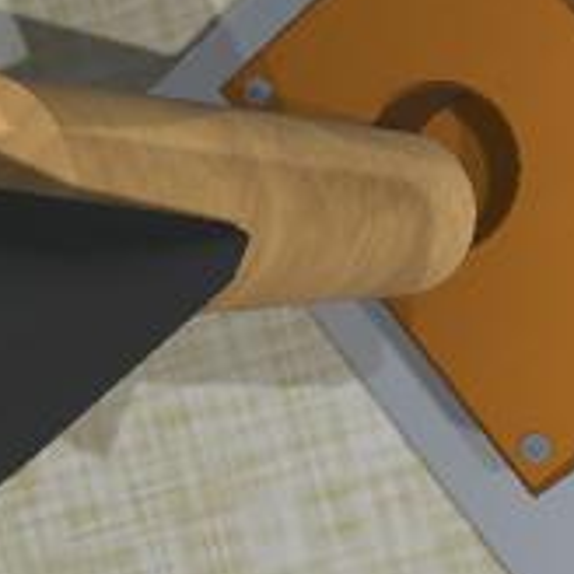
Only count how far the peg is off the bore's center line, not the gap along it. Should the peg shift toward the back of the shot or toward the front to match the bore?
Toward the front
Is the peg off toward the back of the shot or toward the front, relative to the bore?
Toward the back
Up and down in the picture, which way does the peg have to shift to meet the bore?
Up
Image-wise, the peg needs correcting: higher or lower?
Higher
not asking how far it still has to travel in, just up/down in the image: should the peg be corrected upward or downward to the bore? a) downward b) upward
b
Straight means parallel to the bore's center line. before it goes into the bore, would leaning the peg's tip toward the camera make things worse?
yes
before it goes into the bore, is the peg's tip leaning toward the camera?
yes
